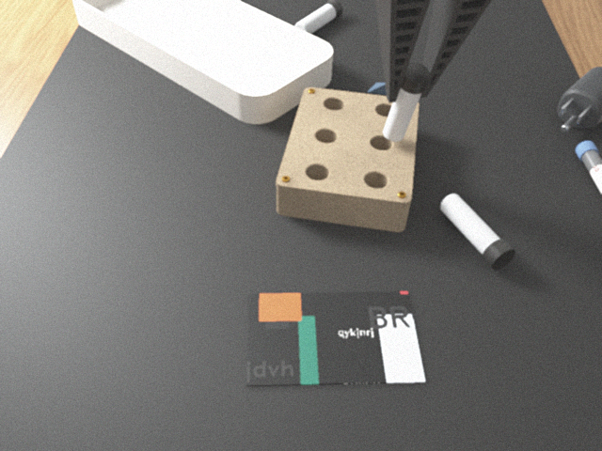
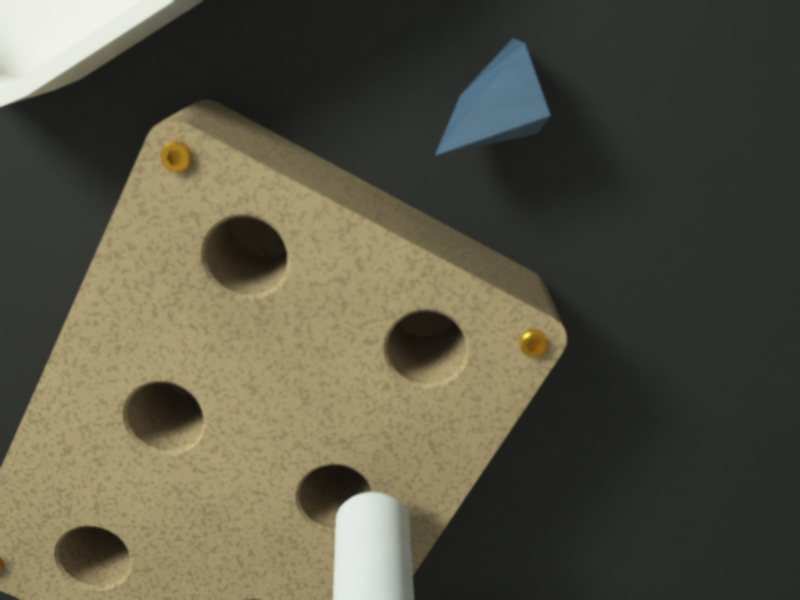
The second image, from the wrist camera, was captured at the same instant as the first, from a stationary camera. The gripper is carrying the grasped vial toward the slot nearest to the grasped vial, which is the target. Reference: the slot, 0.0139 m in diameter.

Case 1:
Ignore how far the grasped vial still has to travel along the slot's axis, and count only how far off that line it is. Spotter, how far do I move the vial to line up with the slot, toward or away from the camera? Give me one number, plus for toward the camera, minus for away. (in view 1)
+3 mm
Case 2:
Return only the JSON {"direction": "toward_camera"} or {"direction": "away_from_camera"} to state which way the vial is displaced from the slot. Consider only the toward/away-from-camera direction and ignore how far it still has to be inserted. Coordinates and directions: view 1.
{"direction": "away_from_camera"}
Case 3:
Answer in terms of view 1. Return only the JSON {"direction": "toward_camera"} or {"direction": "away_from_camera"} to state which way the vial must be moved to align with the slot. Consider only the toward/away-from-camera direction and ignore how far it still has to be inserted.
{"direction": "toward_camera"}
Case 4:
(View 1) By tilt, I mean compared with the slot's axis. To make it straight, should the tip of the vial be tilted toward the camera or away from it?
The tip should be tilted 8° toward the camera.
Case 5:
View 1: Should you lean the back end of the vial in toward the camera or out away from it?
away
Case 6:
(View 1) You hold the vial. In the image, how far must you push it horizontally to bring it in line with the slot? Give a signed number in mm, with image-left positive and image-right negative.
+6 mm
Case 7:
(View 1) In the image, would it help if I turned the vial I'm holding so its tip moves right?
Yes
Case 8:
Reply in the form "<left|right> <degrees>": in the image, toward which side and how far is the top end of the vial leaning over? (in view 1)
right 8
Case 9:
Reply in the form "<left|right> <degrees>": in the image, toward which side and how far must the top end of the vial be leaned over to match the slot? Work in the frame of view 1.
left 8
